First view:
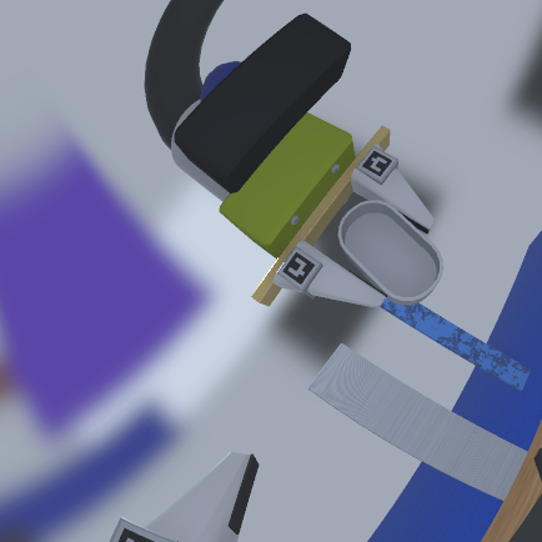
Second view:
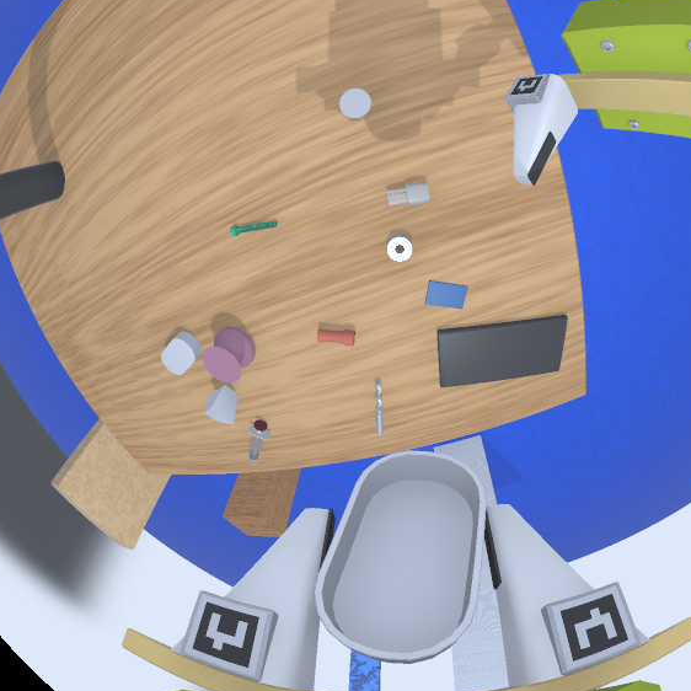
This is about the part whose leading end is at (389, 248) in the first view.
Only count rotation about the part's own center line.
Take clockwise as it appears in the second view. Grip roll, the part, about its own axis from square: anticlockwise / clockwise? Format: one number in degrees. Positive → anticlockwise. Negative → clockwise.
-13
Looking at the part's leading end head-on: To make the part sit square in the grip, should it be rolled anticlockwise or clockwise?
Anticlockwise
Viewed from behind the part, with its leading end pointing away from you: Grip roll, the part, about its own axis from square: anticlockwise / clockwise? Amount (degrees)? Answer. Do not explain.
13 degrees anticlockwise
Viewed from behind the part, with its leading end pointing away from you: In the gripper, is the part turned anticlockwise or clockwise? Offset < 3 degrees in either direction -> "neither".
Anticlockwise
